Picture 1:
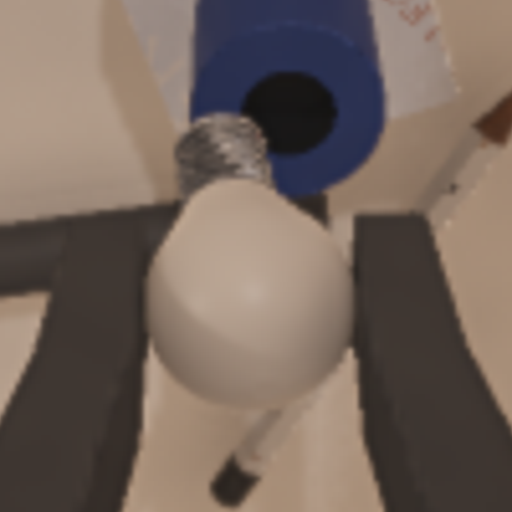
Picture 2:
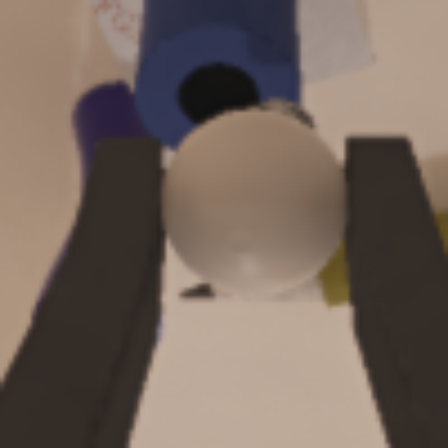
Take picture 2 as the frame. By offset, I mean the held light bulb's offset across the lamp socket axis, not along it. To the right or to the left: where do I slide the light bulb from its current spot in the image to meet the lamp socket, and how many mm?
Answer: To the left, 9.3 mm
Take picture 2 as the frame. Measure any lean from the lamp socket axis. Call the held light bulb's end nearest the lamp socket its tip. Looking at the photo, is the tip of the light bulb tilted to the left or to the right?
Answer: To the right.
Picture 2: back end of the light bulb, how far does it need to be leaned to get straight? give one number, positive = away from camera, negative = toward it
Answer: +16°
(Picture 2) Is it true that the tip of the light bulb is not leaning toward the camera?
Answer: Yes
